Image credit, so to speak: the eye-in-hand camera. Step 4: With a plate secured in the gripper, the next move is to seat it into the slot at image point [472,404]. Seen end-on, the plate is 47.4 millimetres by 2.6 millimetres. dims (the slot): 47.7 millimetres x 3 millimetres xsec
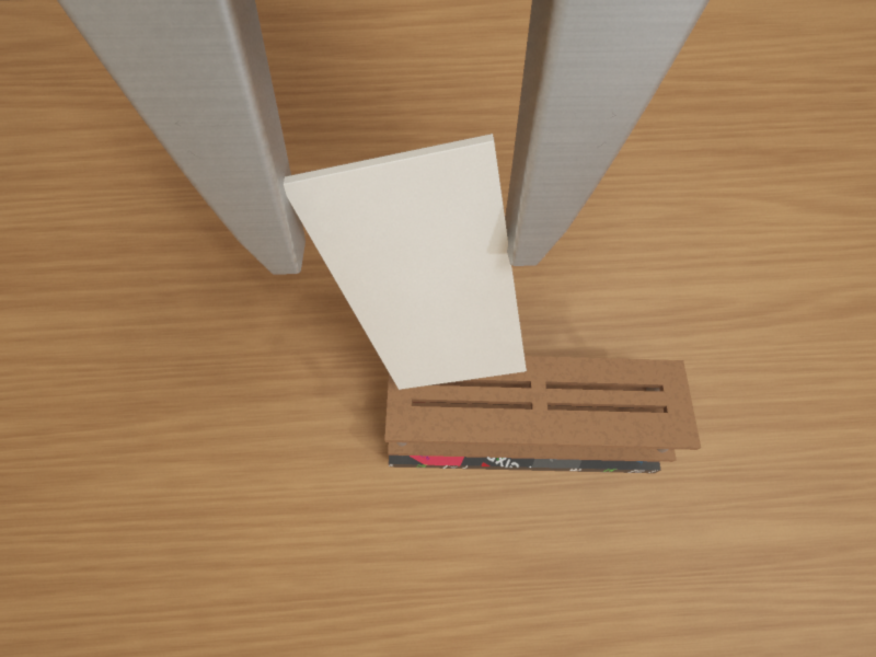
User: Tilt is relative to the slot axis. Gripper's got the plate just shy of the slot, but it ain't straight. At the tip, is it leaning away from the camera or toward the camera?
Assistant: Toward
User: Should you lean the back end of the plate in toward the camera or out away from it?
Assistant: toward
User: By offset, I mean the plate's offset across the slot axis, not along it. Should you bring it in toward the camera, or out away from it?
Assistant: In toward the camera
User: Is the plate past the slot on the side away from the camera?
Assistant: Yes
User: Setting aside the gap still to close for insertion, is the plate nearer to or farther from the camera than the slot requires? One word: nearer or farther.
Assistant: farther
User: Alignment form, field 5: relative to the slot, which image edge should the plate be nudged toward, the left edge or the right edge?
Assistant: Right edge
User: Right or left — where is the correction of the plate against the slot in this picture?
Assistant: Right
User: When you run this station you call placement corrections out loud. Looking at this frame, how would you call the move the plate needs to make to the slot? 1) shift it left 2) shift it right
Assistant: 2
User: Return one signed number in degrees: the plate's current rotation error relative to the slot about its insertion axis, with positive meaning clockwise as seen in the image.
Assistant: -4
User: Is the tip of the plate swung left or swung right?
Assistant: It's swung right.
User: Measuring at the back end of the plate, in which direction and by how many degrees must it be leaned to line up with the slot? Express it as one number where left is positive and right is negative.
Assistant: -15°
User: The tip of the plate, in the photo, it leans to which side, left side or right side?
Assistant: right
